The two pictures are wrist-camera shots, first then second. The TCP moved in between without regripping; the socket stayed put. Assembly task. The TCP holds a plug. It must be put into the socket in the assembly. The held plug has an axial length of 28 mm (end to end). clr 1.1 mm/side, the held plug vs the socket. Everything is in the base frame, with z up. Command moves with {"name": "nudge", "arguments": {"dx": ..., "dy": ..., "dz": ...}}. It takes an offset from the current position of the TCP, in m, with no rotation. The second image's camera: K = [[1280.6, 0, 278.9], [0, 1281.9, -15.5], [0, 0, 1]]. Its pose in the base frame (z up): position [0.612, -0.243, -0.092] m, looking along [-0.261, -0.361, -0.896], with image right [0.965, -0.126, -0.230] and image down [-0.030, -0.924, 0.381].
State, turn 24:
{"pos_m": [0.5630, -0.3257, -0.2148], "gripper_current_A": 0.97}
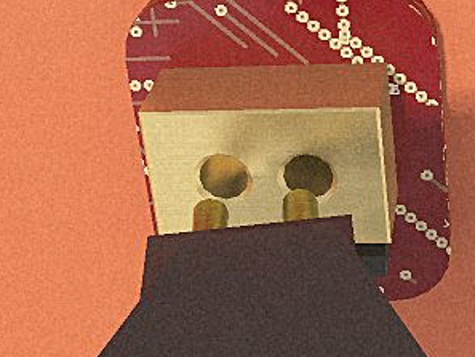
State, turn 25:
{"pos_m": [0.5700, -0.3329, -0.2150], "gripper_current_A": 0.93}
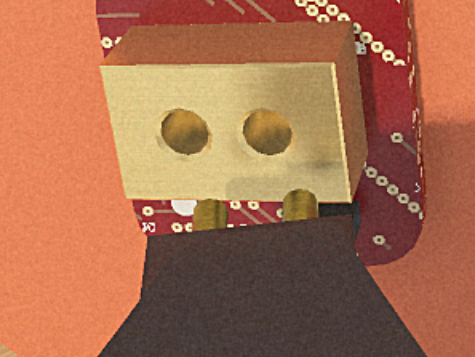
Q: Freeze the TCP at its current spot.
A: {"name": "nudge", "arguments": {"dx": 0.0000, "dy": 0.0000, "dz": 0.0000}}
